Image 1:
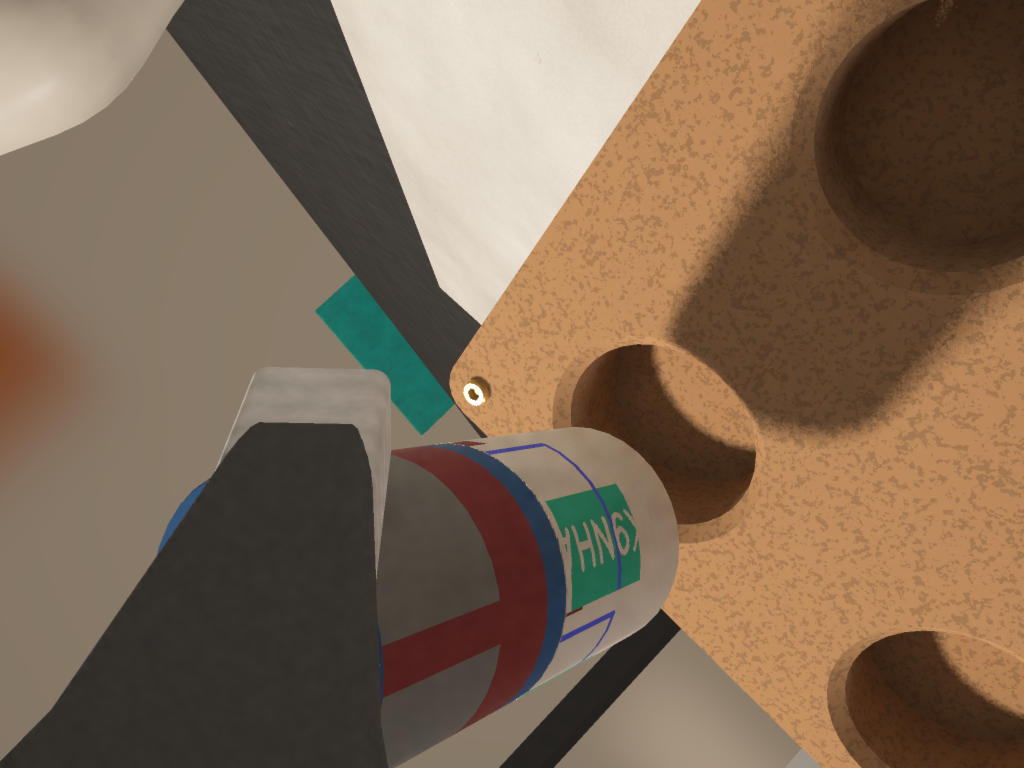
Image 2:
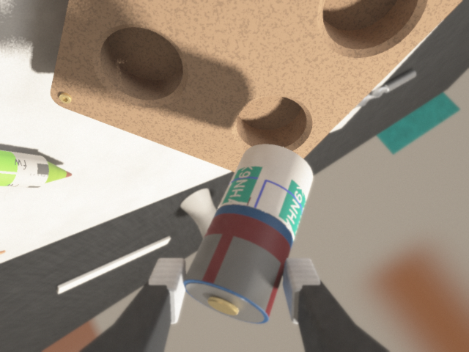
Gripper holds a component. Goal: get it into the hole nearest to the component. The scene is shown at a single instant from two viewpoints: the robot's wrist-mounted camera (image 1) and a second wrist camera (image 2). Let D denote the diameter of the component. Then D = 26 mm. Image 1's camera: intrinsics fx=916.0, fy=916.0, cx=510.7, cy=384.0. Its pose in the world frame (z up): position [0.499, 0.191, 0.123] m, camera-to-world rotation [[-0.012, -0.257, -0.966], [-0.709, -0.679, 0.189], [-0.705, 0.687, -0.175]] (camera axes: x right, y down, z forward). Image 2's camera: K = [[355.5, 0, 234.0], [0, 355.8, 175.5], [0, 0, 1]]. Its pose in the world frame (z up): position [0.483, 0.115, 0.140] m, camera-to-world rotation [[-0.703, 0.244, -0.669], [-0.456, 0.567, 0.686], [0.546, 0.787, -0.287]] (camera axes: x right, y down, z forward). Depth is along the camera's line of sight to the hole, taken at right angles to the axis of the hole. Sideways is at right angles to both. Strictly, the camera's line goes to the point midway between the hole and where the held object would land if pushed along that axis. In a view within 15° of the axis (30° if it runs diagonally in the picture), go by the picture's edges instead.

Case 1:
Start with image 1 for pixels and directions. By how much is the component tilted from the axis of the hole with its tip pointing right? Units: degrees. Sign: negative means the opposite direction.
14.6
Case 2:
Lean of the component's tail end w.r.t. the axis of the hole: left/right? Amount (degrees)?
left, 14.6°
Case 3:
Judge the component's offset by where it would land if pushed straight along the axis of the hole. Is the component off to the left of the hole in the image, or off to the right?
It's off to the right.
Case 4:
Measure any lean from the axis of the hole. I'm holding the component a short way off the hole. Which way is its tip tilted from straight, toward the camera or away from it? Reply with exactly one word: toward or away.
away
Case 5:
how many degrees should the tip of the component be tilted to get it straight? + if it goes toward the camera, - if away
+16.3°
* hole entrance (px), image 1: [652, 443]
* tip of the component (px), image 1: [580, 534]
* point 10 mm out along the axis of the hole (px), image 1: [620, 477]
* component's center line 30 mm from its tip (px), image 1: [420, 586]
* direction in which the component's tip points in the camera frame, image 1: [0.56, -0.03, 0.83]
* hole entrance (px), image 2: [271, 128]
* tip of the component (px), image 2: [276, 169]
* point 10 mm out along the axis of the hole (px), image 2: [273, 145]
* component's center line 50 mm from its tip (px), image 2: [223, 303]
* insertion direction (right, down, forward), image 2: [0.00, -0.75, 0.66]
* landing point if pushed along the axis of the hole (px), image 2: [272, 125]
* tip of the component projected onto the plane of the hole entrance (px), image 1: [661, 447]
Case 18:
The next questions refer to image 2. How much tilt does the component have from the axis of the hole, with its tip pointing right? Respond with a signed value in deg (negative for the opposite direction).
21.7
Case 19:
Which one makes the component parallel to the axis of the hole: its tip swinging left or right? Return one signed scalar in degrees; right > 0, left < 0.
-21.7
